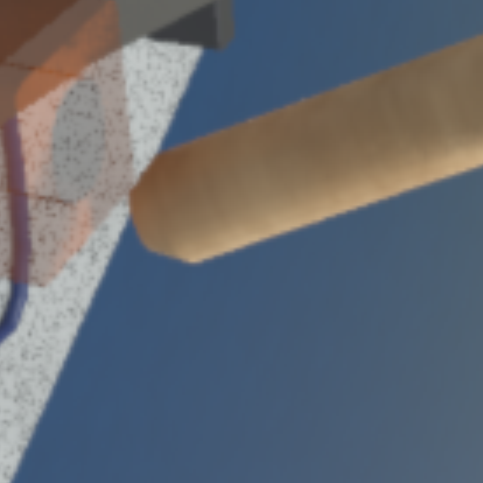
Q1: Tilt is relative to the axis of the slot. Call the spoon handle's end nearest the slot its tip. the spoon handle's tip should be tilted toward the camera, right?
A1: yes
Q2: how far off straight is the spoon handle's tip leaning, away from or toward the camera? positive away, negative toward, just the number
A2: +8.5°
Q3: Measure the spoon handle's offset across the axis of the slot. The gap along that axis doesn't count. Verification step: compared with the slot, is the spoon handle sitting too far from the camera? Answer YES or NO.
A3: YES
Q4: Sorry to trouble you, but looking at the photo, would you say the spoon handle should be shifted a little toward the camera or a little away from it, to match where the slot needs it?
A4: toward
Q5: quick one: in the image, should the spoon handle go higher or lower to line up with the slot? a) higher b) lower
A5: a
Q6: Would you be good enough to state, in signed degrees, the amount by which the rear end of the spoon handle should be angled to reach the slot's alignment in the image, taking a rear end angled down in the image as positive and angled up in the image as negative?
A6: +26.9°
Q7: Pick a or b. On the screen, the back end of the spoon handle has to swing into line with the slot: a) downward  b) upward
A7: a
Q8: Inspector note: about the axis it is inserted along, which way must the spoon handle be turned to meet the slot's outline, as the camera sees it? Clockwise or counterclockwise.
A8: counterclockwise
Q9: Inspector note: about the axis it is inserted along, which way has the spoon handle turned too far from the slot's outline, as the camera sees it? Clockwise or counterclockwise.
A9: clockwise
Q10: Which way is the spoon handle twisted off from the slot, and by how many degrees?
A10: Clockwise, 17.3°
